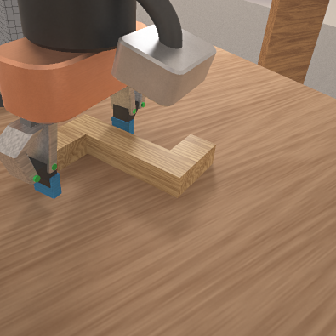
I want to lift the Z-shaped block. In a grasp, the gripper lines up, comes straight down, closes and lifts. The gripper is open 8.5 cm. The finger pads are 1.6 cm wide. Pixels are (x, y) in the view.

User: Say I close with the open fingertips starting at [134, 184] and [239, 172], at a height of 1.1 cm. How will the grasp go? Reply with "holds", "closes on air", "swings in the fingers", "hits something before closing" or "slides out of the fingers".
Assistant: slides out of the fingers
